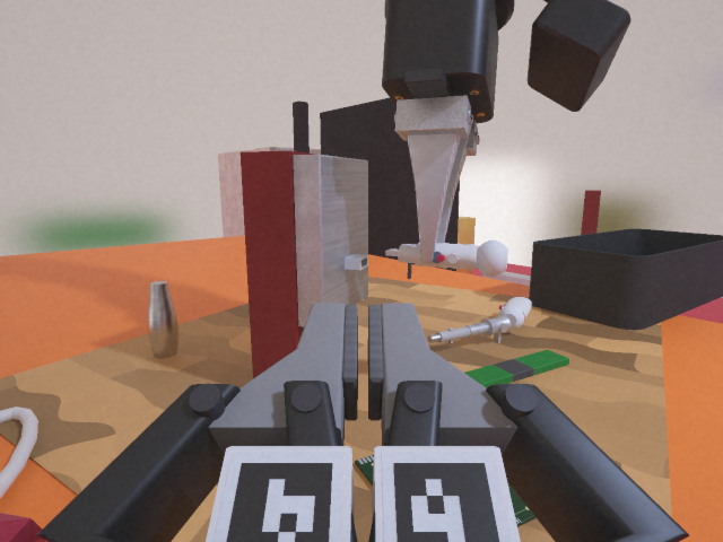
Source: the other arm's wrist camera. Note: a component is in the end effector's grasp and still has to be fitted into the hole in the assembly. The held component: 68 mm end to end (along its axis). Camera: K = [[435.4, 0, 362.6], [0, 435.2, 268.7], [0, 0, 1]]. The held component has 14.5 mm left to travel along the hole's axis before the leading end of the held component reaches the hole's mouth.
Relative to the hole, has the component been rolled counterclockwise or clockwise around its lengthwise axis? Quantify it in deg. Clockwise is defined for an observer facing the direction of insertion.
Hard to tell from this view: somewhere between 9° clockwise and 23° counterclockwise. I'd look again from closer, or from another side.
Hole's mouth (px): [364, 262]
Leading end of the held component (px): [387, 252]
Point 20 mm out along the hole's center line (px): [395, 264]
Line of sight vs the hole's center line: 70°
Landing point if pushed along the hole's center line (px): [364, 251]
